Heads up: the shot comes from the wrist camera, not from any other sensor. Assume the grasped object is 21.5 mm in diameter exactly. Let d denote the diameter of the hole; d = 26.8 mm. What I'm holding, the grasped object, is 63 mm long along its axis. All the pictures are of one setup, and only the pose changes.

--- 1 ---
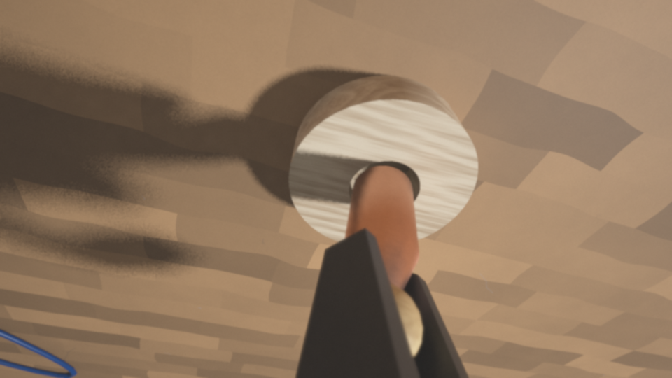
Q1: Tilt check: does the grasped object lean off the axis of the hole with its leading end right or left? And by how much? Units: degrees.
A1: Right, 6 degrees
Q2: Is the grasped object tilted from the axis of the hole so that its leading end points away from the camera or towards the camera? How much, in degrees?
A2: Away, 6 degrees

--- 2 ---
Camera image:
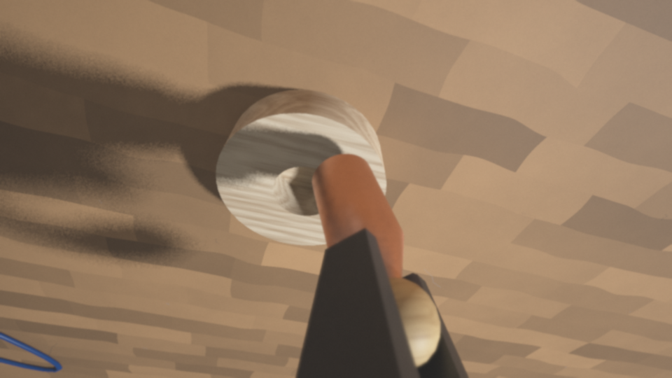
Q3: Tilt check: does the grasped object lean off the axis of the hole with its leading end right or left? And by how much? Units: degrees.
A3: Left, 12 degrees
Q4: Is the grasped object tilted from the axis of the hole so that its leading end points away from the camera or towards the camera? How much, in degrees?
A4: Away, 1 degree

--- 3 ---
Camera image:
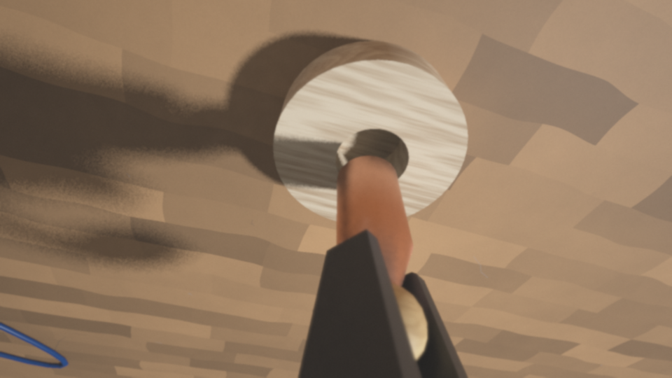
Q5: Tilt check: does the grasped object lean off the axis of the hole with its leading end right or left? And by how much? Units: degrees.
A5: 0 degrees
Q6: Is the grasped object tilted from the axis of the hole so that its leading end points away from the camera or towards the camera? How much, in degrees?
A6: 0 degrees

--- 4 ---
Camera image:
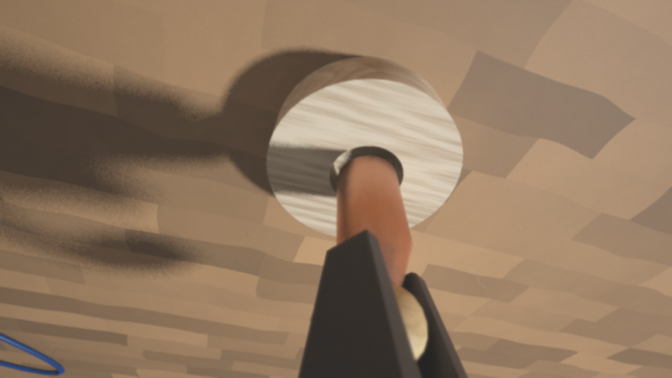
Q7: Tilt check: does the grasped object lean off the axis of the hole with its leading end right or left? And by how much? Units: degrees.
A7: 0 degrees
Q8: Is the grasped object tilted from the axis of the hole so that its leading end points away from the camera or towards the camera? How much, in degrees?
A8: 0 degrees

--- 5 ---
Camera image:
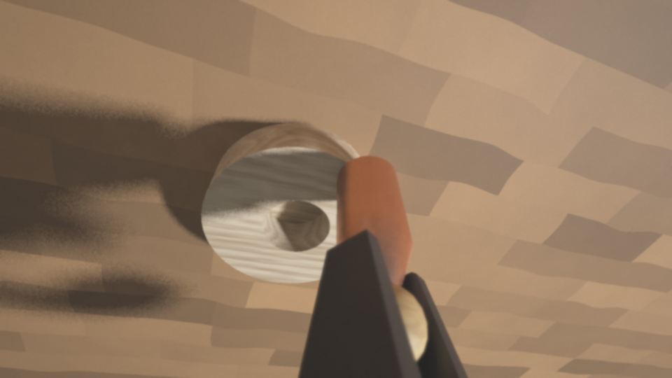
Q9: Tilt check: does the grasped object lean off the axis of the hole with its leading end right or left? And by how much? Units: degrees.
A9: Right, 6 degrees
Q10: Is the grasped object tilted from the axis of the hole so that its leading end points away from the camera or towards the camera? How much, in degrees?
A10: Towards, 5 degrees
